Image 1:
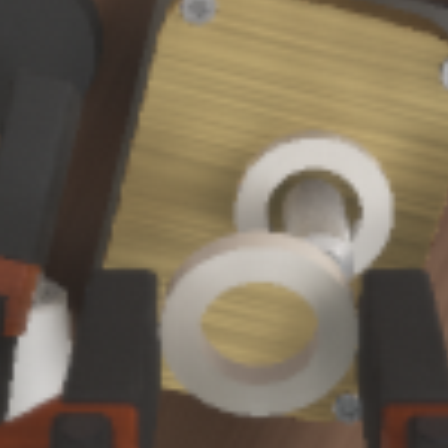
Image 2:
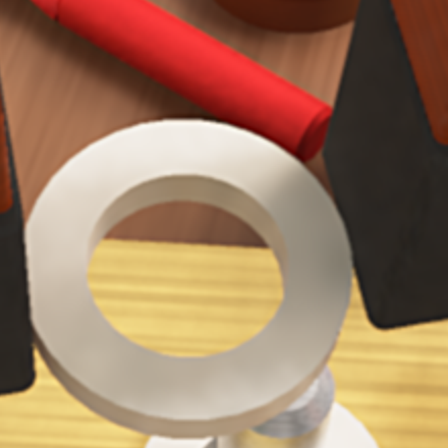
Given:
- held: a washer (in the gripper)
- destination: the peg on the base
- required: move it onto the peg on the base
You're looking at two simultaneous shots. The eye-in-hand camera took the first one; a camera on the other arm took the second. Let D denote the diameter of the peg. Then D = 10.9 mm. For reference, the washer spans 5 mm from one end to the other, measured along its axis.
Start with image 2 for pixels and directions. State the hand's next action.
Swing the washer's back end 2° to the left and 6° further from the camera, pivoting on its leading end. Shift the washer 9 mm to the right and 2 mm further from the camera. Then push it straight on.
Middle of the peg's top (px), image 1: [320, 270]
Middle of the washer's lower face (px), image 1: [258, 316]
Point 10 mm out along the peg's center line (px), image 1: [323, 297]
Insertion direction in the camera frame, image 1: [0.01, -0.34, 0.94]
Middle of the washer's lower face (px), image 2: [184, 287]
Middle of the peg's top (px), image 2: [280, 378]
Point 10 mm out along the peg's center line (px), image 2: [288, 324]
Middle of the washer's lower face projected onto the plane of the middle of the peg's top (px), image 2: [180, 389]
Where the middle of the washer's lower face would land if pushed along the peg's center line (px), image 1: [258, 266]
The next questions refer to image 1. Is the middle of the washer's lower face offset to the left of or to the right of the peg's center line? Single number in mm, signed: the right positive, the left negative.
-10
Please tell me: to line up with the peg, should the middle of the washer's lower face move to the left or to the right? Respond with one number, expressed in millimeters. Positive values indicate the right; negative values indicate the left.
+10
